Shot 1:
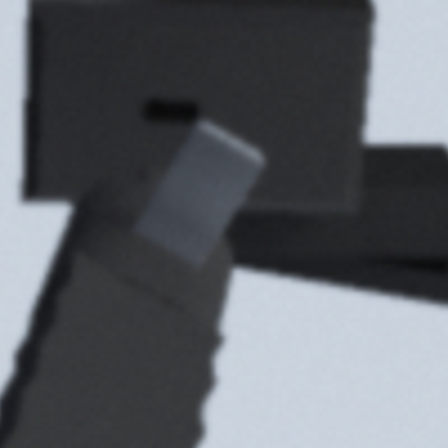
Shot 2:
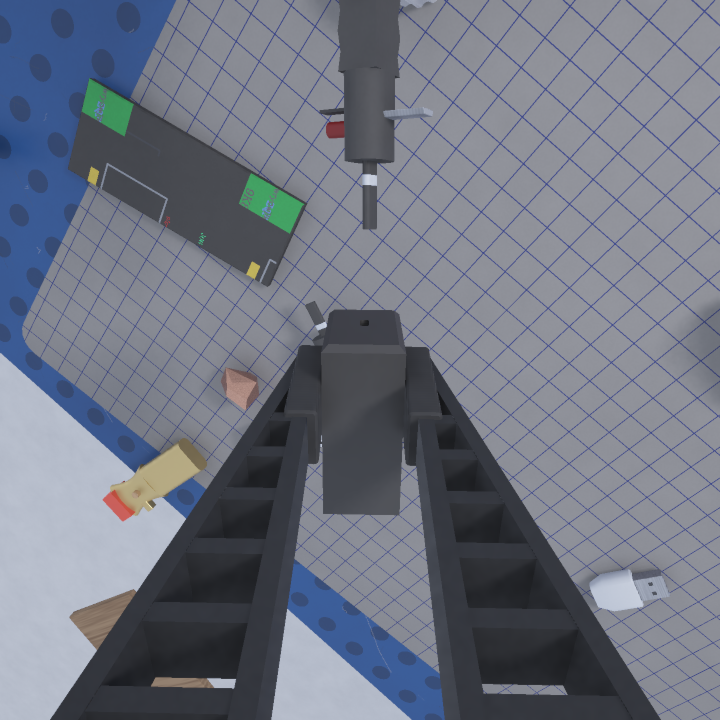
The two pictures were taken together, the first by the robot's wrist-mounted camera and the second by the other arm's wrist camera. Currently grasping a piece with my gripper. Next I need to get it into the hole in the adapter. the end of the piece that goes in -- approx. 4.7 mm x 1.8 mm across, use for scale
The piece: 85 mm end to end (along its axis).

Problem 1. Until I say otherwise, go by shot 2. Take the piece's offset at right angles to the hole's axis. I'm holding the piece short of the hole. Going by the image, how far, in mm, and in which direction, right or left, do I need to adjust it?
0.8 mm, left
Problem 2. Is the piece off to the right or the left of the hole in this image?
The right
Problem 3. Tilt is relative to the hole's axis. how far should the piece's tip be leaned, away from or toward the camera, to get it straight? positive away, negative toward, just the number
+8°
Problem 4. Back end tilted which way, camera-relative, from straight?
Away from the camera.
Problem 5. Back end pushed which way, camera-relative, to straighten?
Toward the camera.
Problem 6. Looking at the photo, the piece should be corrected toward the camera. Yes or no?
Yes
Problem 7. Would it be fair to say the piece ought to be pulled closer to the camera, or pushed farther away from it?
pulled
